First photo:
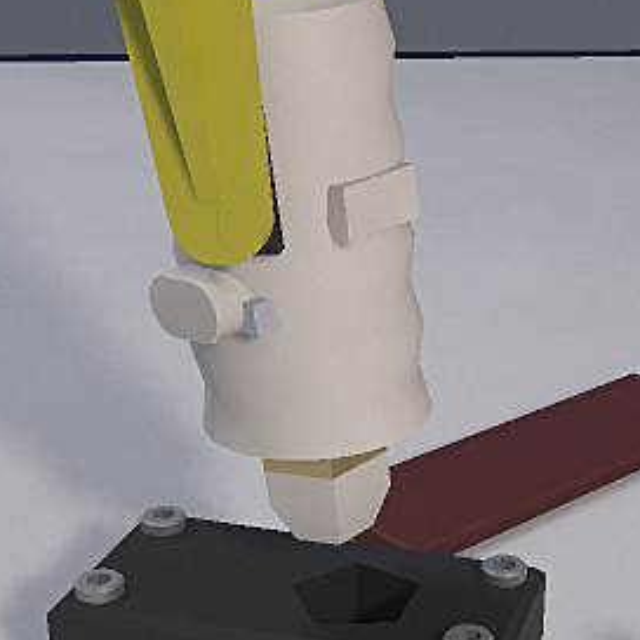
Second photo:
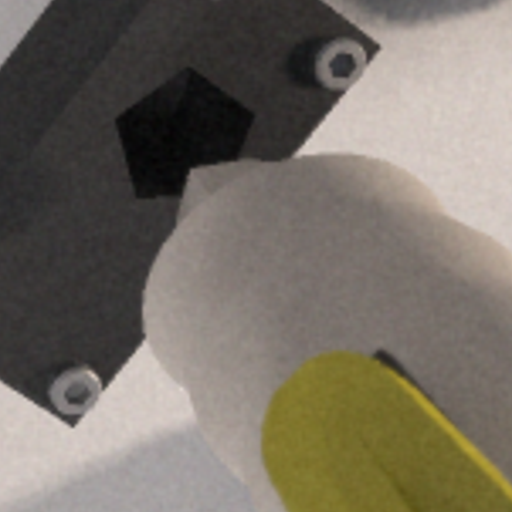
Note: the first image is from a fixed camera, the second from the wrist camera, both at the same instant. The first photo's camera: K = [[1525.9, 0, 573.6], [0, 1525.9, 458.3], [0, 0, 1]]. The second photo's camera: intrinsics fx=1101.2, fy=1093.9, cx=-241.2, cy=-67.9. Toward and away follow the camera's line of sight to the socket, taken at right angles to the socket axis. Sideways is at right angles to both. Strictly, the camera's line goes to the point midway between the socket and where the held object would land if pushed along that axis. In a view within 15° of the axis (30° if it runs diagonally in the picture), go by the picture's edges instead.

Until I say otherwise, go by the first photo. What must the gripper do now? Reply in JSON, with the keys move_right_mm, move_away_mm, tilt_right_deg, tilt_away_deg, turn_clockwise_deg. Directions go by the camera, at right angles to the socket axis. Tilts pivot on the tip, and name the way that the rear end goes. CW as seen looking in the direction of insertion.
{"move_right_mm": 3.2, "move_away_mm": 0.3, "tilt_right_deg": 6, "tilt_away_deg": 0, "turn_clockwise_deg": -26}
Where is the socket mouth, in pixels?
(356, 594)
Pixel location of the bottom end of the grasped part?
(333, 526)
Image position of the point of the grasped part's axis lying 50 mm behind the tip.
(286, 185)
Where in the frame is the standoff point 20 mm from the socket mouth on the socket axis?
(355, 471)
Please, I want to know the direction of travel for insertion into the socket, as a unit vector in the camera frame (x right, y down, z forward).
[-0.06, 0.90, 0.42]
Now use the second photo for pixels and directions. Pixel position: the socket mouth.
(183, 138)
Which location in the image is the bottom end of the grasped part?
(220, 198)
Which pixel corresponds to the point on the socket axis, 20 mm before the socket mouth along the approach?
(266, 203)
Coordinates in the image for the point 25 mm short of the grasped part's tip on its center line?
(335, 327)
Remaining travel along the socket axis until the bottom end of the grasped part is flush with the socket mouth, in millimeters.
11.4 mm
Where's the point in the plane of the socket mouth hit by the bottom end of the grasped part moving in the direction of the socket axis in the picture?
(177, 162)
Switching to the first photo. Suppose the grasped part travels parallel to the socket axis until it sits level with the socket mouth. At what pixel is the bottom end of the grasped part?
(334, 596)
